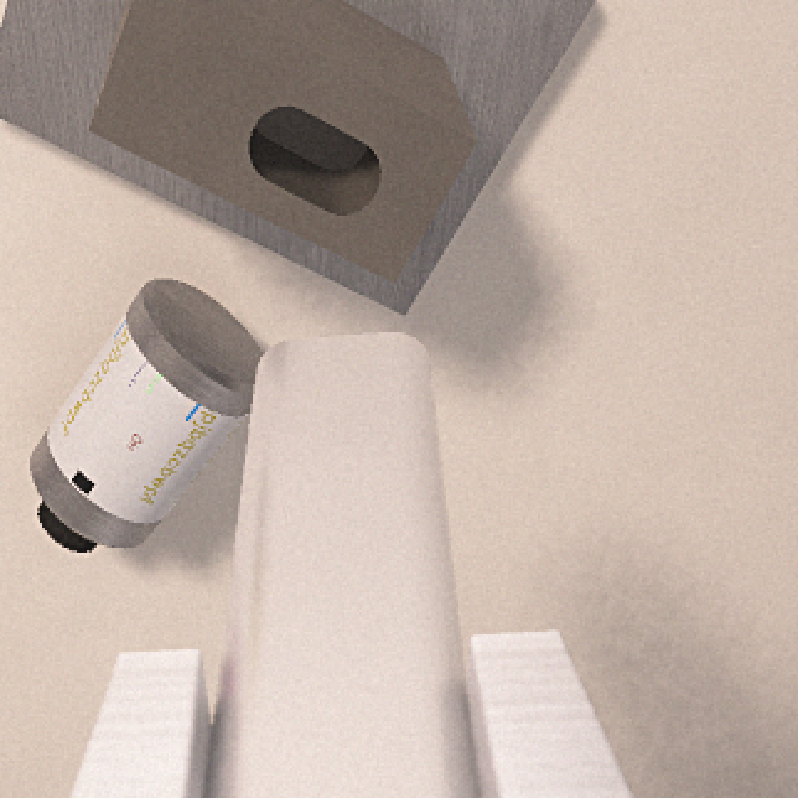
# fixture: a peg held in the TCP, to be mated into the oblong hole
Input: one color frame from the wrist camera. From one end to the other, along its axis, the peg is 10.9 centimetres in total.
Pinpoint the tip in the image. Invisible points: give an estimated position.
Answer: [342, 375]
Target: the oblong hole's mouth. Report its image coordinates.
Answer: [315, 162]
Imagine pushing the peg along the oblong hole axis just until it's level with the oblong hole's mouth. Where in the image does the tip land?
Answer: [315, 163]
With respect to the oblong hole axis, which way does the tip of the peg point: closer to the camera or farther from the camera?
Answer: Farther
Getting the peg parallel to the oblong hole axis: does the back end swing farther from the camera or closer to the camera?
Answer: Farther
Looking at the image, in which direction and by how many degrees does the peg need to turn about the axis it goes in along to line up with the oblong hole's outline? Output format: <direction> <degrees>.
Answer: clockwise 31
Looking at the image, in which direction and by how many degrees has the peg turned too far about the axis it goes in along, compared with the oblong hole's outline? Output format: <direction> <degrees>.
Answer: counterclockwise 31
